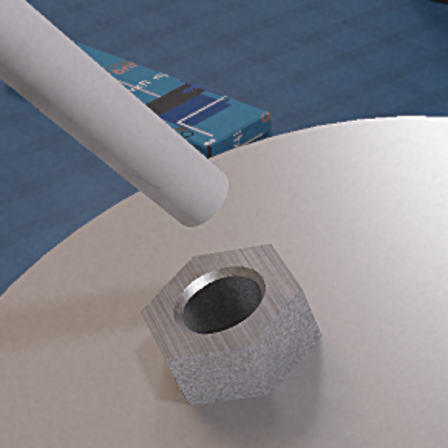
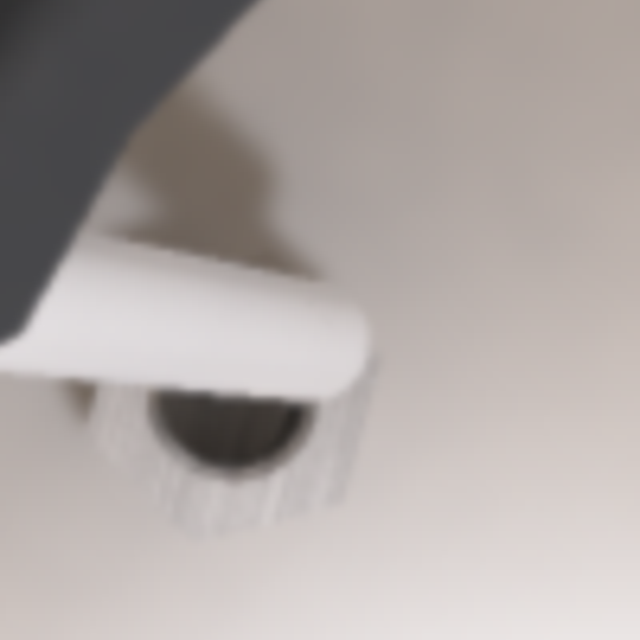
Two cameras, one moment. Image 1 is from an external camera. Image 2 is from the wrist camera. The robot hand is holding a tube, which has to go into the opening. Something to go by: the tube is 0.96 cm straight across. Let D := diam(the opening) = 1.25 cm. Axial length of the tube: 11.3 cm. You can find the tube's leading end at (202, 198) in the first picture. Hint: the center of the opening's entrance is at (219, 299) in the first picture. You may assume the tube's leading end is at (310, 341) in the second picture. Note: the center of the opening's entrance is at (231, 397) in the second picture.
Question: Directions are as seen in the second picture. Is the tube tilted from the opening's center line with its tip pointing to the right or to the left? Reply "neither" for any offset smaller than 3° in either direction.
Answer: right
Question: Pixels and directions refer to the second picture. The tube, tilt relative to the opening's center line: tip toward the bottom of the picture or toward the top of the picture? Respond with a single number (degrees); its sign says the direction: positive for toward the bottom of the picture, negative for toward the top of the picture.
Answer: 2
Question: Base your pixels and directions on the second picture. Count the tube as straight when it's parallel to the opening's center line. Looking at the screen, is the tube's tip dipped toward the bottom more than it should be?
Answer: Yes
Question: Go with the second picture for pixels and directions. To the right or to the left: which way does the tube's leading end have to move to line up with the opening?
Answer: left
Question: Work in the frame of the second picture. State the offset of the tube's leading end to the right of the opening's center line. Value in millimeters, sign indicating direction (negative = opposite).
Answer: 5.8
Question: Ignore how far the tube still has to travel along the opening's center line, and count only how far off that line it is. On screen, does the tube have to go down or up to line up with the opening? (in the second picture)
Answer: Down
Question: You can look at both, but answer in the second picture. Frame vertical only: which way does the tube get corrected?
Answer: Toward the bottom
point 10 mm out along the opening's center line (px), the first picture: (195, 249)
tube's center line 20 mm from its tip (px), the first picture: (110, 121)
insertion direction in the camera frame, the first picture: [0.32, 0.69, 0.65]
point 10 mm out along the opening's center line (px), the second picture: (235, 396)
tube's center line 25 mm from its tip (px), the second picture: (200, 324)
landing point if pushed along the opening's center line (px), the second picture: (300, 345)
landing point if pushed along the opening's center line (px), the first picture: (233, 266)
